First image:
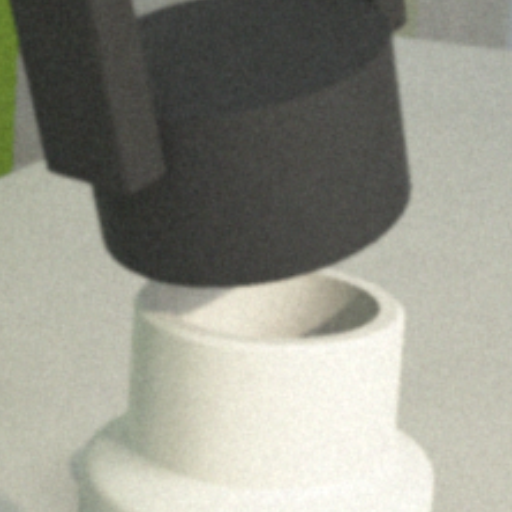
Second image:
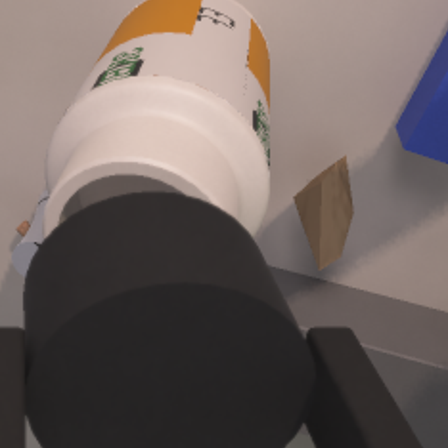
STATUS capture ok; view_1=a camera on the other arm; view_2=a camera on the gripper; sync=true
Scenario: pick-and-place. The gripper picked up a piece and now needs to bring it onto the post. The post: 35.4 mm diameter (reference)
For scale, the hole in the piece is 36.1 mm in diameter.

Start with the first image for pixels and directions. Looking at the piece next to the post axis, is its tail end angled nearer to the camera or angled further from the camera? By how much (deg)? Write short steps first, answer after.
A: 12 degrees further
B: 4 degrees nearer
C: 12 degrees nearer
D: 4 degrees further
If it were straight, the piece would be seen about 75° from end-on
It's seen about 63° from end-on
Its tail end leans 75 - 63 = 12° nearer to the camera, so its leading end points further from the camera
Answer: C

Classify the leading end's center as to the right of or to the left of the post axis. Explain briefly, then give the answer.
Leading end at (256, 206), post at (270, 300)
Gap along the axis ≈ 13.1 mm
Pushed straight on, it lands at (250, 305)
Its miss has a component of 19.6 px to the left
Scale that way ≈ 7.68 px/mm
Offset = 19.6 / 7.68 = 2.6 mm
Answer: left

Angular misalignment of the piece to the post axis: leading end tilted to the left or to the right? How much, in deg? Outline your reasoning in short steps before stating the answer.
Leading end at (256, 206)
20 mm back along its center line: (232, 63)
If it were straight, that would be at (267, 52)
The difference has a component of 33.5 px to the left
At about 8.04 px/mm, that's 33.5 / 8.04 = 4.2 mm
Its tail end leans asin(4.2 / 20) = 12° that way, so its leading end points to the right
Answer: 12 degrees right

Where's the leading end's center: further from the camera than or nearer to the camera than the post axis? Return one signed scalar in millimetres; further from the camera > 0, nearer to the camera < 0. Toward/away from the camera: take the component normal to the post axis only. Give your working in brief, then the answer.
The first image: leading end at (256, 206), post at (270, 300)
The second image: leading end at (143, 293), post at (134, 244)
Let g be the gap along the axis, d the offset away from the first image's camera, and s the offset to the right in the first image
s ≈ -2.6 mm
In the first image it looks 11.6 mm out along the axis: 0.95 g + 0.31 d = 11.6
In the second image it looks 3.7 mm across the axis (right is positive): -0.64 d - 0.77 s = 3.7
Solving: g = 13.1 mm, d = -2.7 mm
Answer: -2.7

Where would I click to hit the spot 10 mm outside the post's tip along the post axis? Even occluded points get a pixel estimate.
(275, 226)

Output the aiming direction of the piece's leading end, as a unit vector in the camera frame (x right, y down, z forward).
[0.12, 0.91, 0.39]

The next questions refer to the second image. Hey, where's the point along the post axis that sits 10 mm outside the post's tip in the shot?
(124, 276)

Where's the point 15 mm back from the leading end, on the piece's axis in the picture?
(160, 360)

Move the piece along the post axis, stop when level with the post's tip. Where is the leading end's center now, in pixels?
(154, 248)
